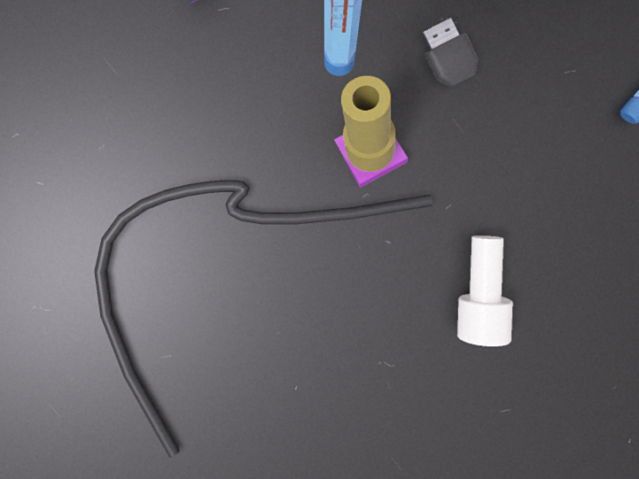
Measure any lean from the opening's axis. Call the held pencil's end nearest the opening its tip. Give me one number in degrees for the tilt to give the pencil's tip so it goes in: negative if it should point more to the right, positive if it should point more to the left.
-5°
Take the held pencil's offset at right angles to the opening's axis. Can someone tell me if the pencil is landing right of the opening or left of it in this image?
It's landing left of it.
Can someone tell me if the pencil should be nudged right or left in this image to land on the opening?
It should be nudged right.
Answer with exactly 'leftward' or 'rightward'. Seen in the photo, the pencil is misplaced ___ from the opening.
leftward
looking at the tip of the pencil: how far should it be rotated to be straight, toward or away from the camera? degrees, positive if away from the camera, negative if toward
-5°
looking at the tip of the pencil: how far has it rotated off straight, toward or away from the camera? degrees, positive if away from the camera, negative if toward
+5°
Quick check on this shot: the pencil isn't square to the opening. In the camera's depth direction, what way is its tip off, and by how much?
Away from the camera, 5°
